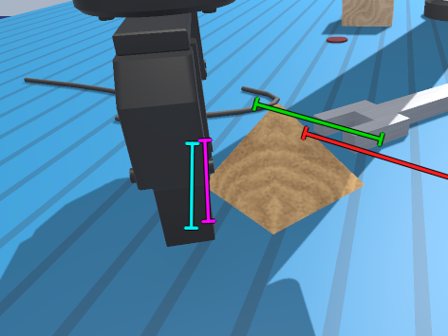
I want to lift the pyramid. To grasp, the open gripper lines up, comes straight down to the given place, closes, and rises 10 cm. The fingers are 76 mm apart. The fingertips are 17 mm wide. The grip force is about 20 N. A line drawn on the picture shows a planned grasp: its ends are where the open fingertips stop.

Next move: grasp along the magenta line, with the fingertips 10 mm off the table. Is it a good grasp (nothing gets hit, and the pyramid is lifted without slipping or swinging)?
No
